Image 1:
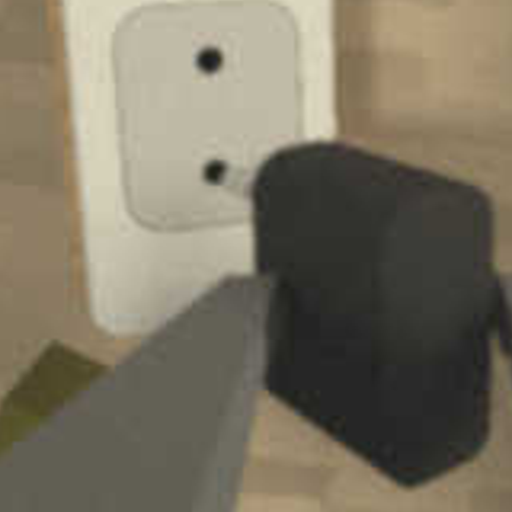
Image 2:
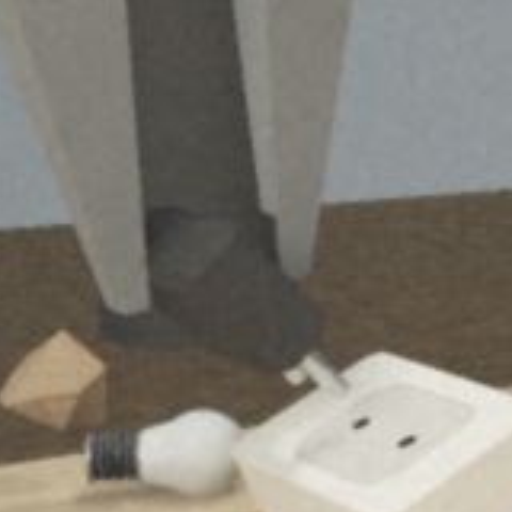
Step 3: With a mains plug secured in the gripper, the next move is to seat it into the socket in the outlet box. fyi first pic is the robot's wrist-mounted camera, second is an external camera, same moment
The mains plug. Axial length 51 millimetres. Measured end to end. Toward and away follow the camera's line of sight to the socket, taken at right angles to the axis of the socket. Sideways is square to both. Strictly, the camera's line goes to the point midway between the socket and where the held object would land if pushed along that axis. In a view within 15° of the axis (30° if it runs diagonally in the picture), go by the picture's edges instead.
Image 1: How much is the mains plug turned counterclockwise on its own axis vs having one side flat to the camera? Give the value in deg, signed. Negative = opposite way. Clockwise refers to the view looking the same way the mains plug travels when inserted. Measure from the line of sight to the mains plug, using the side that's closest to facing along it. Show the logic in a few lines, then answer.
Across its tip, its midline runs from x=232, y=166 to x=239, y=301
Square to the camera, that would run from x=268, y=171 to x=202, y=300
So it's rolled about 36° counterclockwise
Final answer: 36
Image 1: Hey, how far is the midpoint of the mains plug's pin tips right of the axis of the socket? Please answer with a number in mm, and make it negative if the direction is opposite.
1.5
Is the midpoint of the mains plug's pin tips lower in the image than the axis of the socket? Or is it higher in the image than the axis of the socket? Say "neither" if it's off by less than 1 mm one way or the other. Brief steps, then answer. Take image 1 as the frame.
Tip at x=235, y=235, socket at x=212, y=117
Gap along the axis ≈ 9.3 mm
Pushed straight in, it lands at x=225, y=217
Its miss has a component of 101.1 px down in the image
Scale that way ≈ 5.74 px/mm
Offset = 101.1 / 5.74 = 17.6 mm
Final answer: Lower
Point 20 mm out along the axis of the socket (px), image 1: x=237, y=146
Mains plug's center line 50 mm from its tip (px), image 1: x=449, y=343
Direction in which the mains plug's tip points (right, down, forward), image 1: [-0.60, -0.19, 0.78]
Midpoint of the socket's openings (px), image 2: x=384, y=432
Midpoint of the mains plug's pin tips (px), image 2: x=322, y=384
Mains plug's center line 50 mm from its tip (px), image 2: x=166, y=241
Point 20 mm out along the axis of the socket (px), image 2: x=349, y=356
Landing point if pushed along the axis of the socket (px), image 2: x=338, y=418
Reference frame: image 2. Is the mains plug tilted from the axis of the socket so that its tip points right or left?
Right
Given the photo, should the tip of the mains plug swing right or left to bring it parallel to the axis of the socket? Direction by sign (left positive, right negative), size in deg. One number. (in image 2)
18
